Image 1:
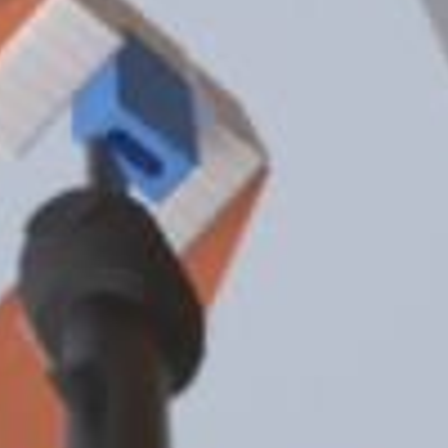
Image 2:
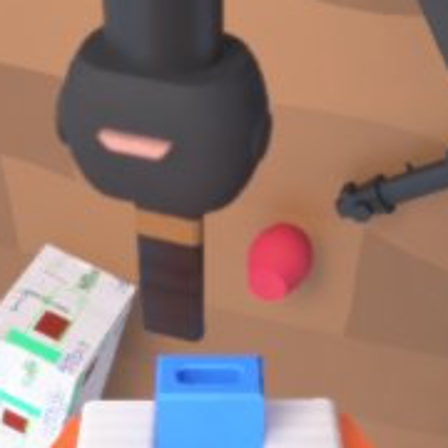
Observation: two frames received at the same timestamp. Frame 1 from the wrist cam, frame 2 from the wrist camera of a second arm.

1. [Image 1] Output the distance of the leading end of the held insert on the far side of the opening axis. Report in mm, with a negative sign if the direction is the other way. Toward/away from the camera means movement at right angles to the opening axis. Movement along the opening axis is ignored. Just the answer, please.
-2.1
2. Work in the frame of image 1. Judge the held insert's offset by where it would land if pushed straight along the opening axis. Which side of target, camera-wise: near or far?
Near.
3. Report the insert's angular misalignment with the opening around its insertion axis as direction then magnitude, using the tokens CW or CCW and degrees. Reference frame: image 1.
CW 20
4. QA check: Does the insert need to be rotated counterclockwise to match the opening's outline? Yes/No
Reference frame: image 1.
Yes
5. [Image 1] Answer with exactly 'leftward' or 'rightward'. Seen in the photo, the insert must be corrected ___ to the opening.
rightward
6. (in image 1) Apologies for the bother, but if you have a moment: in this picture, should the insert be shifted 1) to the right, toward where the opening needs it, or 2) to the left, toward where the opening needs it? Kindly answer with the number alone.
1
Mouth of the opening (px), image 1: x=136, y=154
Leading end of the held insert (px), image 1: x=108, y=162
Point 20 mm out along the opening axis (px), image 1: x=145, y=279
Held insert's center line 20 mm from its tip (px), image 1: x=112, y=294
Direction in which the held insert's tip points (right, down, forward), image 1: [-0.07, -0.44, 0.89]
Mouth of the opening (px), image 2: x=210, y=374
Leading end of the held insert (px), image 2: x=172, y=330
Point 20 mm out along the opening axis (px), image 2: x=209, y=187
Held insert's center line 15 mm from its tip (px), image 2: x=168, y=184
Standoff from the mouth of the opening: 5.3 mm
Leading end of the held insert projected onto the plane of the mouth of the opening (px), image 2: x=174, y=375
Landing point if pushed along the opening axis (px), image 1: x=107, y=132
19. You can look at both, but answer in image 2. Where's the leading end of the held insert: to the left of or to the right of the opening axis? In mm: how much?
Left, 3.1 mm
